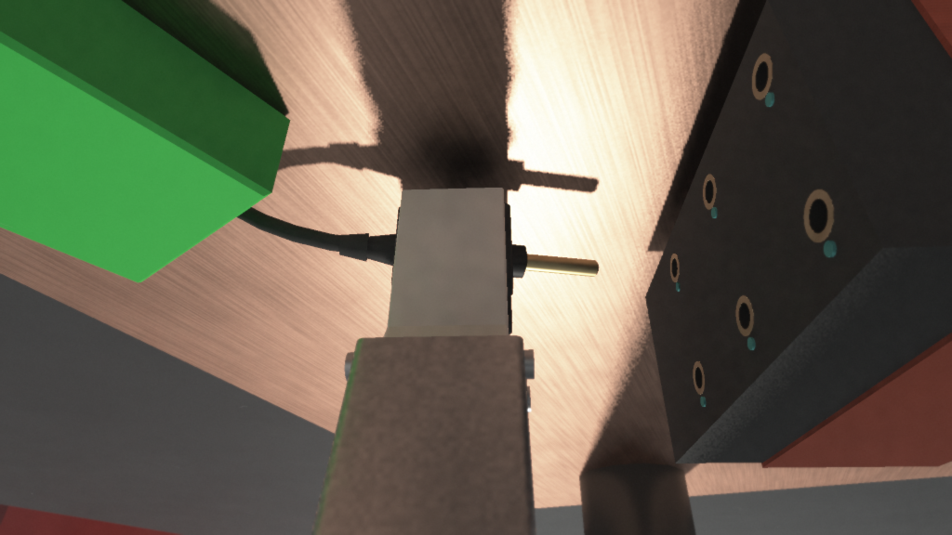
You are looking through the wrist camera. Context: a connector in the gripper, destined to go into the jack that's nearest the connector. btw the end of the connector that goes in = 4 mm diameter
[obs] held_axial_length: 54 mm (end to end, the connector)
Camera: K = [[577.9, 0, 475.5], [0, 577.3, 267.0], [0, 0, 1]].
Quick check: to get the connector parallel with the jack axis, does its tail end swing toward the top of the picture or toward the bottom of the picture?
Down
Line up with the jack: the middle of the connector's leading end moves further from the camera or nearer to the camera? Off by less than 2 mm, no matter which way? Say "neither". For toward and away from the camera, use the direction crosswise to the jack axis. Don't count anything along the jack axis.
Nearer
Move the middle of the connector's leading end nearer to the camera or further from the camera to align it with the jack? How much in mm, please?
Nearer, 5.1 mm
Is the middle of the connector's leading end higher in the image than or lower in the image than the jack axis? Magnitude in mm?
Higher, 0.2 mm
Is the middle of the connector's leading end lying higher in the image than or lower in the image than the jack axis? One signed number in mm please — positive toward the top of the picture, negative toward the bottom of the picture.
0.2
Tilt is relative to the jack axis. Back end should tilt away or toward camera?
away
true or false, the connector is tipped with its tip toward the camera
false
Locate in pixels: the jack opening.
[674, 267]
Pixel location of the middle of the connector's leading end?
[596, 268]
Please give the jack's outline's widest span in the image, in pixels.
19 px
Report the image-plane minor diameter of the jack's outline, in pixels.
6 px
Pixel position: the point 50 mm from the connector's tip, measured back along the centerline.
[384, 248]
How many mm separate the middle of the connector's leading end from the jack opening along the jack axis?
16.7 mm
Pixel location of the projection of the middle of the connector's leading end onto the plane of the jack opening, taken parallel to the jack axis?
[668, 267]
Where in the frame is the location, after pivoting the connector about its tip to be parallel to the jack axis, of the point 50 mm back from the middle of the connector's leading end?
[387, 272]
